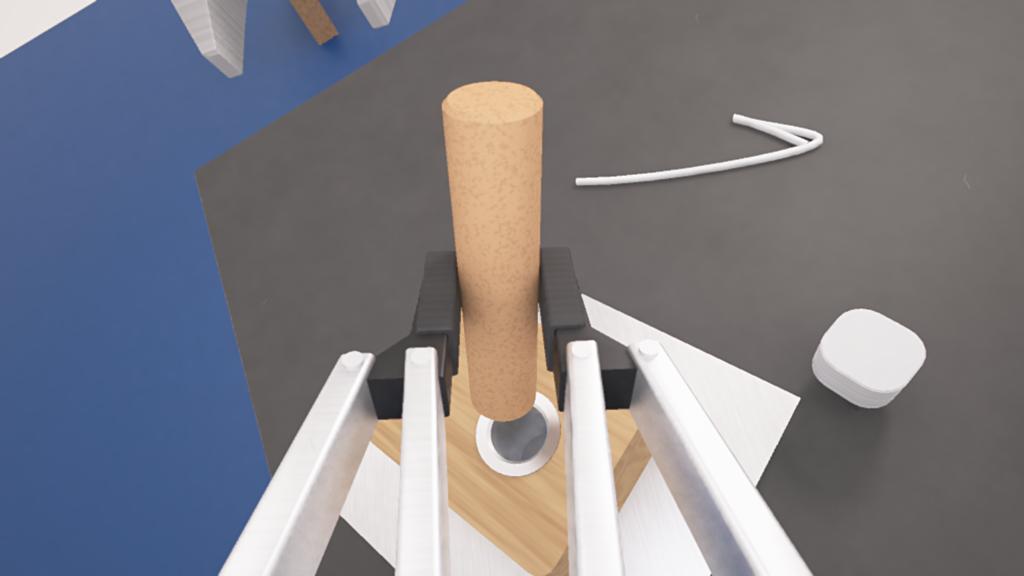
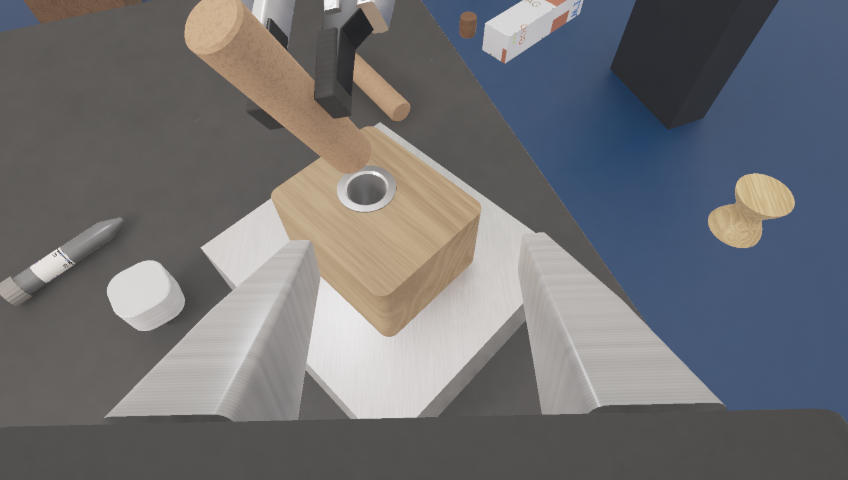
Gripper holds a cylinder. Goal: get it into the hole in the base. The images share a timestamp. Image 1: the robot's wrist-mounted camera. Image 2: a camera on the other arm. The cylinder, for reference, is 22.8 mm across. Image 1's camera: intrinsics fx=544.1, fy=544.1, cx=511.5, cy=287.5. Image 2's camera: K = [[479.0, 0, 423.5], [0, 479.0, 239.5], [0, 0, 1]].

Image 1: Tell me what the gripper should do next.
Swing the cylinder's tail end 14° left and 19° down in the image, pivoting on its tip. Move the cylinder 4 mm left and 3 mm down in the image. Then guide it straight in.
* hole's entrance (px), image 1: (517, 430)
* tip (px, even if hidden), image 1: (503, 396)
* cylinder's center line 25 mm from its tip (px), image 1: (501, 346)
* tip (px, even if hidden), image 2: (352, 154)
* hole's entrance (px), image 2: (366, 187)
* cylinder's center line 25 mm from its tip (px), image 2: (329, 132)
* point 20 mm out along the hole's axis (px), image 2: (362, 164)
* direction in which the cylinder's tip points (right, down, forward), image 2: [0.29, 0.24, 0.92]
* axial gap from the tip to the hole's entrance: 31 mm
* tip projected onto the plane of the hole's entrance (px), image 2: (359, 191)
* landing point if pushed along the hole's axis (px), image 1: (526, 422)

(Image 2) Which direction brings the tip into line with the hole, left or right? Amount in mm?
5 mm right

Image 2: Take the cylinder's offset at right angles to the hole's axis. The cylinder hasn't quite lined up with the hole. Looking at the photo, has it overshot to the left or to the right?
It has overshot to the left.
